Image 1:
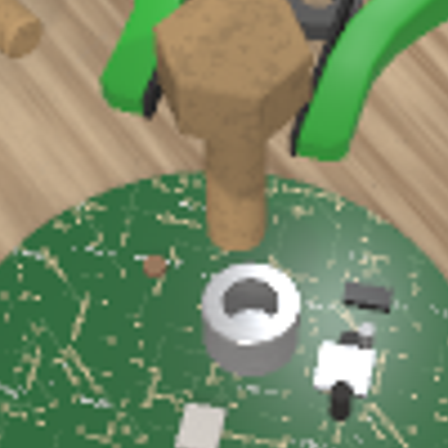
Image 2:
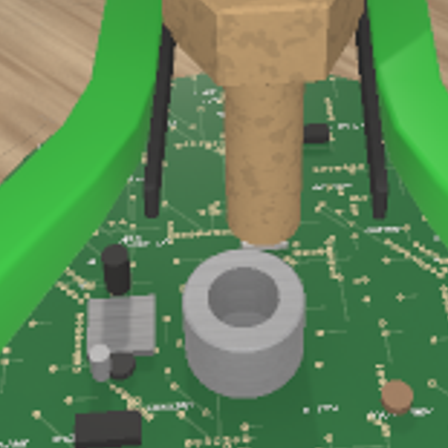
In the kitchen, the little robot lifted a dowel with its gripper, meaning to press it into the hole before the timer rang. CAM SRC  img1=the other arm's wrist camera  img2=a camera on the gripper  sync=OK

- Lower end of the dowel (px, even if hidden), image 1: (236, 231)
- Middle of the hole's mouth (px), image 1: (251, 302)
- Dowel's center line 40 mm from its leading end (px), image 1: (233, 77)
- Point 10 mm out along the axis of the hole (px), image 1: (250, 272)
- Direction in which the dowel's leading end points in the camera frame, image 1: [-0.06, 0.48, 0.88]
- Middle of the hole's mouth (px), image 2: (243, 296)
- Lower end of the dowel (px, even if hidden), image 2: (263, 220)
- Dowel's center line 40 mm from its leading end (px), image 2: (263, 5)
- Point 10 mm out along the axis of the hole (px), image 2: (242, 254)
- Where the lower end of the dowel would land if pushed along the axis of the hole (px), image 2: (263, 305)
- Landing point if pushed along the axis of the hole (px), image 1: (237, 291)
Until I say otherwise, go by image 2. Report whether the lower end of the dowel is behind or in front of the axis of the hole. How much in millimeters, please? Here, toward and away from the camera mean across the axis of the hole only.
In front, 1.6 mm
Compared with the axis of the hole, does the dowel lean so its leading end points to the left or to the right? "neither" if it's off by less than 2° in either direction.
neither
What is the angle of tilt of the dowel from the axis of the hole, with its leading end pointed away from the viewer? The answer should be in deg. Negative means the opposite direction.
0
